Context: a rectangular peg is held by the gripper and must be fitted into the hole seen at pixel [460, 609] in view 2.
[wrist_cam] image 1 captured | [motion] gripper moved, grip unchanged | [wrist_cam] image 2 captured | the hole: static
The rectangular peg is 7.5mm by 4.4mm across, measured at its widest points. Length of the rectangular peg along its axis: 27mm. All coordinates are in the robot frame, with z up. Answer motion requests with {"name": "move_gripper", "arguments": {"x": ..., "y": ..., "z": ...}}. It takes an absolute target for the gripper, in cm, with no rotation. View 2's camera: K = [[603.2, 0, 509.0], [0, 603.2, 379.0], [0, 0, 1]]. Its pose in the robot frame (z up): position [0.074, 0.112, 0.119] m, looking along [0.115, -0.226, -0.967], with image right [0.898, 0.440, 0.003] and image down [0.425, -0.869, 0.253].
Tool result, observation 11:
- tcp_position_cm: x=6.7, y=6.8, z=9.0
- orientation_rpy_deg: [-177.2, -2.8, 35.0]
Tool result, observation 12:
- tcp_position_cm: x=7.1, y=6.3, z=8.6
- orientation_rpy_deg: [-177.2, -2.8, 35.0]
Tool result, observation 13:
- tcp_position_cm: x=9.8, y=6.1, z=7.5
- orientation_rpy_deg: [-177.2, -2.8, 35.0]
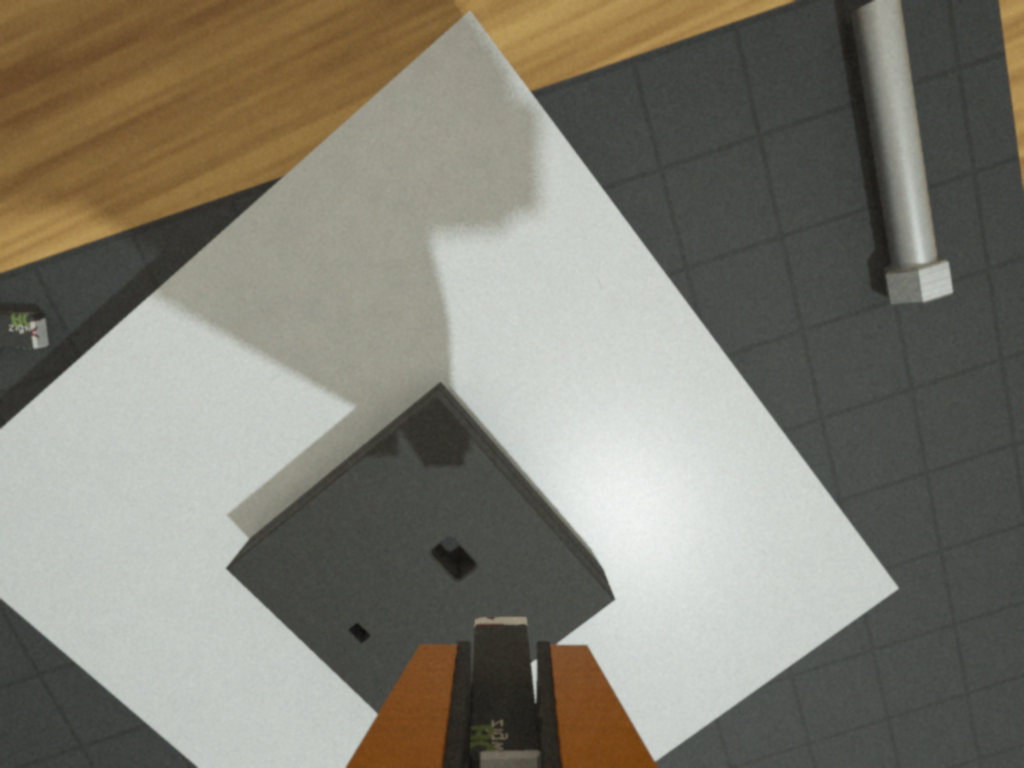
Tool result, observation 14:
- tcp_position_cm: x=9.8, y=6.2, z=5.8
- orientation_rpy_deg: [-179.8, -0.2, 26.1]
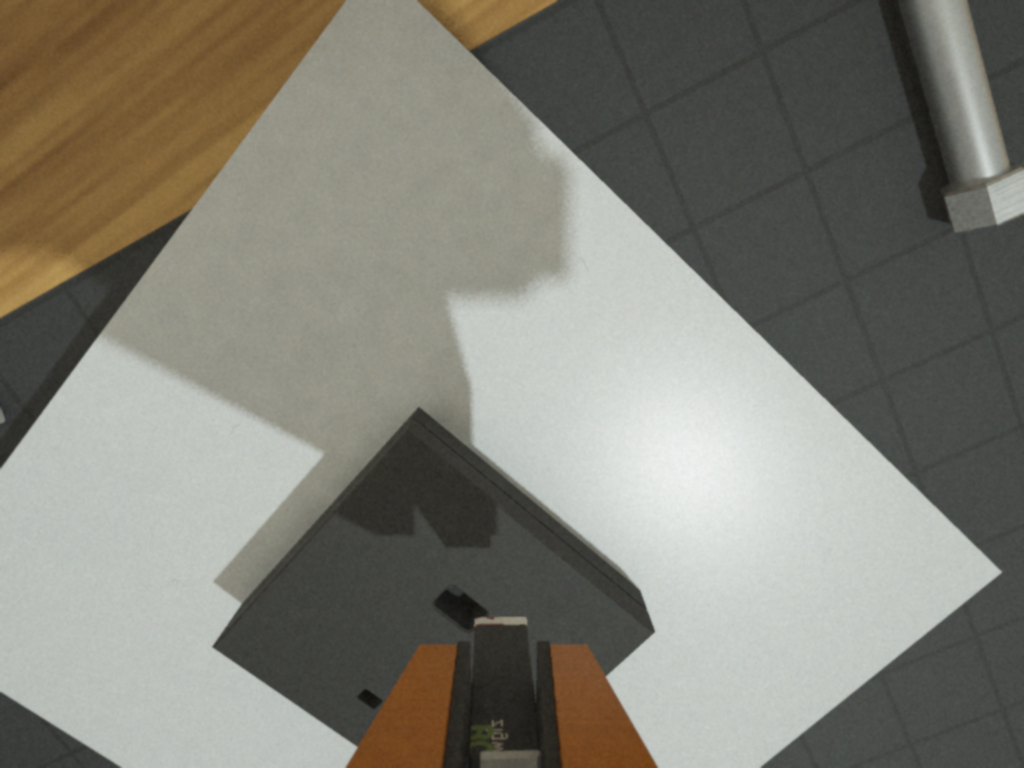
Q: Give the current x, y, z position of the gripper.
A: x=9.8, y=6.2, z=5.8
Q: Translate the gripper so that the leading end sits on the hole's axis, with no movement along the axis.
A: {"name": "move_gripper", "arguments": {"x": 9.5, "y": 5.2, "z": 5.8}}
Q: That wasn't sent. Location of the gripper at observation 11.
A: x=6.7, y=6.8, z=9.0
